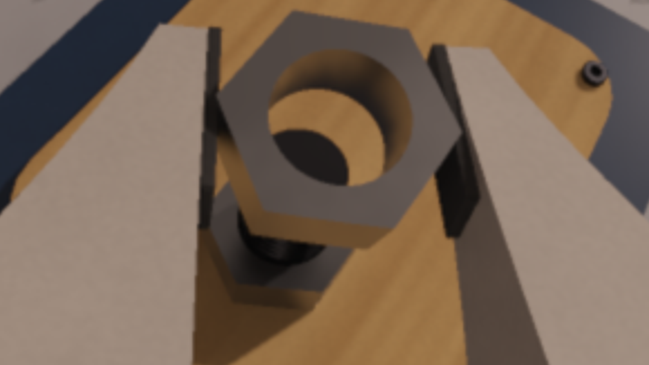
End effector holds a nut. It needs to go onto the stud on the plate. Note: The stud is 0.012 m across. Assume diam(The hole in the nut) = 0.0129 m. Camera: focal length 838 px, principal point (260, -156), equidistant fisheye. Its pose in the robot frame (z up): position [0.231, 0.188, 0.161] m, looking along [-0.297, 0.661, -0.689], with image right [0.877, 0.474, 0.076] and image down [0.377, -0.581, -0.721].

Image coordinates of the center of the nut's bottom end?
(320, 149)
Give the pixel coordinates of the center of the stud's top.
(300, 170)
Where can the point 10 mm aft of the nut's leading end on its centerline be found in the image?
(341, 116)
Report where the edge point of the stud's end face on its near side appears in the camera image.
(286, 213)
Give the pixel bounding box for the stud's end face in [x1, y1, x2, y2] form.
[250, 127, 349, 215]
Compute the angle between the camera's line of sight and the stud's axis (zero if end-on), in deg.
25°
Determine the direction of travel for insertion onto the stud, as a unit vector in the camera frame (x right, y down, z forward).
[-0.08, 0.72, 0.69]
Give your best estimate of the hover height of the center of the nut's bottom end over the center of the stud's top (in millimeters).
15 mm
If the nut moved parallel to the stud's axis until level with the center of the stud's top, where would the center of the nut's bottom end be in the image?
(302, 204)
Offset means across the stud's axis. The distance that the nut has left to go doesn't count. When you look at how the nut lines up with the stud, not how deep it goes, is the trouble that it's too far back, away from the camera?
No
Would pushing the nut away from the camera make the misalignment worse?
No
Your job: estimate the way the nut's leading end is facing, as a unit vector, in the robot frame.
[-0.10, 0.10, -0.99]
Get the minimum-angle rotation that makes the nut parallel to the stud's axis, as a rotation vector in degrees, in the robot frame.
[-6, -6, 0]
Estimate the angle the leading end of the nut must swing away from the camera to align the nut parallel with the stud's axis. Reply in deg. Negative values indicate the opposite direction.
-7
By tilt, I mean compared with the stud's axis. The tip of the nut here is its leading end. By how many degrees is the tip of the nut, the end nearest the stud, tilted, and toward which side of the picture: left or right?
5° to the left
